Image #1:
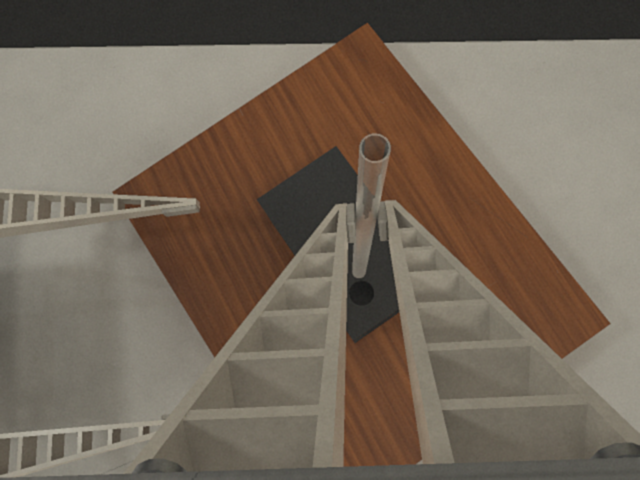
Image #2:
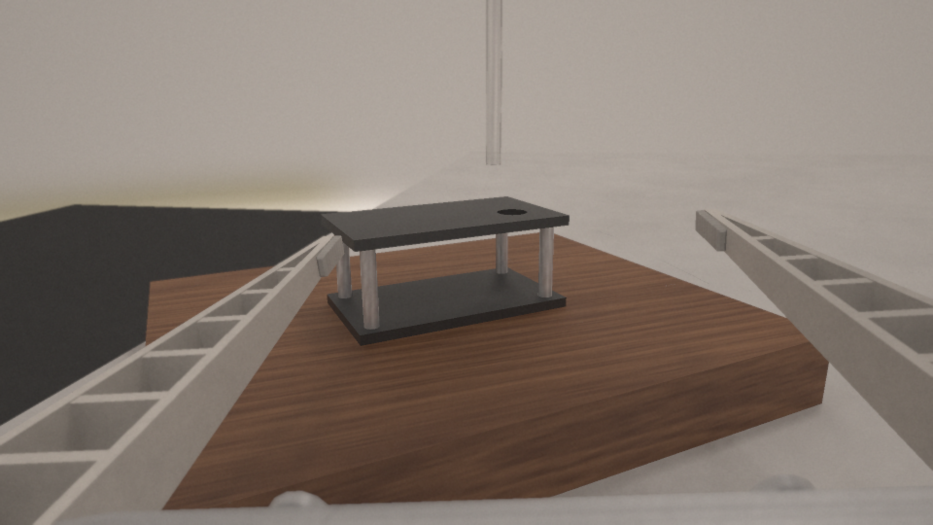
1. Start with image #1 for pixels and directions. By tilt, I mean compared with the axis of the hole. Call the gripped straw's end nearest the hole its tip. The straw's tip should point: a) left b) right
b
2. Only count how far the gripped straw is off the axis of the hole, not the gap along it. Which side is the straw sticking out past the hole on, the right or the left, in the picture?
left
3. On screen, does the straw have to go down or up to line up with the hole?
Down
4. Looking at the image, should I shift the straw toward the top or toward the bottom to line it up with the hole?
Shift it toward the bottom of the image.
